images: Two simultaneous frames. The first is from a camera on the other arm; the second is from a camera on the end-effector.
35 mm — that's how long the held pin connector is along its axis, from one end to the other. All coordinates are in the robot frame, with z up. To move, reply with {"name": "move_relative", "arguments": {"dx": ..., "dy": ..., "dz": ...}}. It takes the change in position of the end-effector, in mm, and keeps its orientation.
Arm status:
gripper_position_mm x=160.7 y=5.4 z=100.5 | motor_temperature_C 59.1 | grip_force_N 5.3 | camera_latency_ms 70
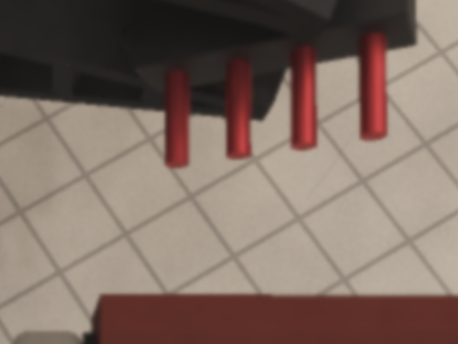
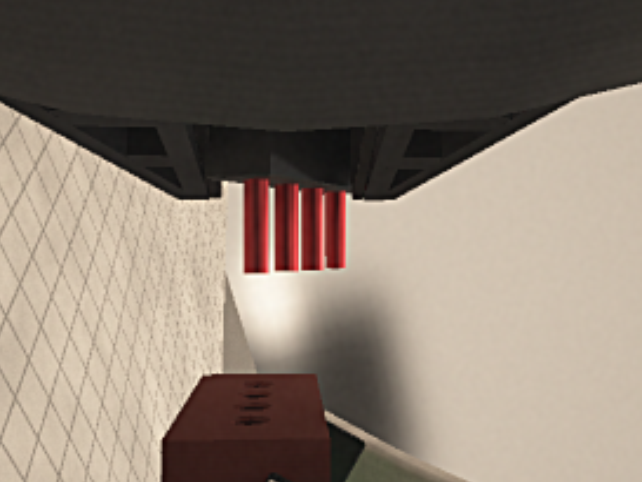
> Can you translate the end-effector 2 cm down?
{"name": "move_relative", "arguments": {"dx": 0.0, "dy": 0.0, "dz": -20.0}}
